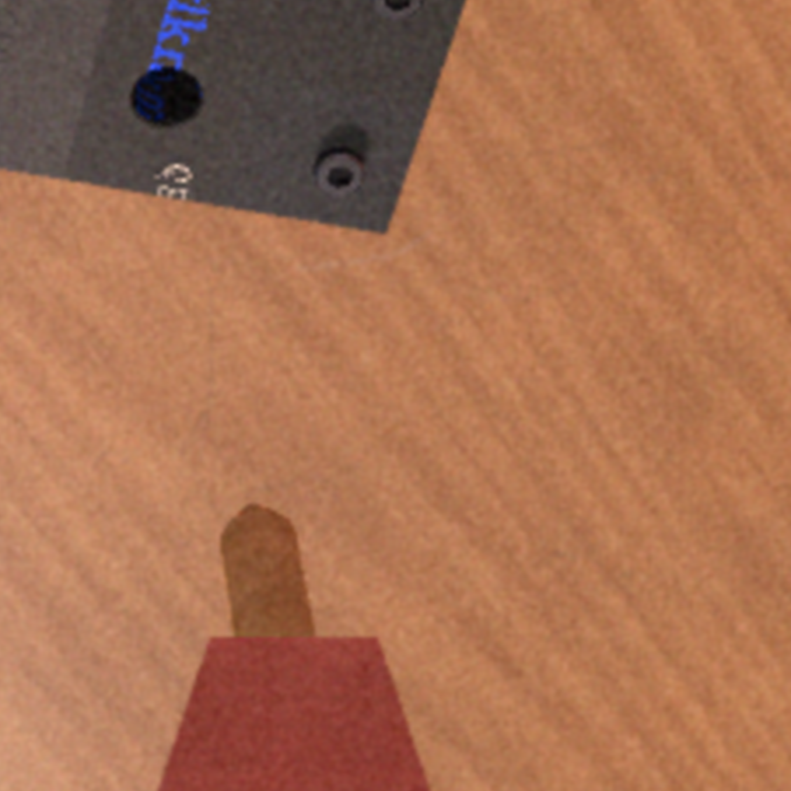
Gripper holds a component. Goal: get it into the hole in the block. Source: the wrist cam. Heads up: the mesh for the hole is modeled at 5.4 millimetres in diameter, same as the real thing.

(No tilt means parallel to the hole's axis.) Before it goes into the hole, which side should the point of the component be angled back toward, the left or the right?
It should be angled back toward the right.

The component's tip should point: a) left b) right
b

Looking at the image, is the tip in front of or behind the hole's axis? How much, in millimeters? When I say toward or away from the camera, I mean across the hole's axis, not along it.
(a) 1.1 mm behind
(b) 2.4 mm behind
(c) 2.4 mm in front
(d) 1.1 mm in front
a

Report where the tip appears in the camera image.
[253, 509]

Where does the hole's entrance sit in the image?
[167, 97]

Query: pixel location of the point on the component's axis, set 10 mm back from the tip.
[272, 626]

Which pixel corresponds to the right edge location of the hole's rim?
[202, 95]

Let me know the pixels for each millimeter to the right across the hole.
13.0

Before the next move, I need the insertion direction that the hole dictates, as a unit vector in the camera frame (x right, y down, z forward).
[-0.08, -0.45, 0.89]

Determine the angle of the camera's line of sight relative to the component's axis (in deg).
41 degrees

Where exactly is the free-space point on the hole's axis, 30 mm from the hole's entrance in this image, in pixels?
[181, 352]

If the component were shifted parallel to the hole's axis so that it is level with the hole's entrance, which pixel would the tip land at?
[217, 106]

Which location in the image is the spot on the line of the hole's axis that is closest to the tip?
[189, 500]
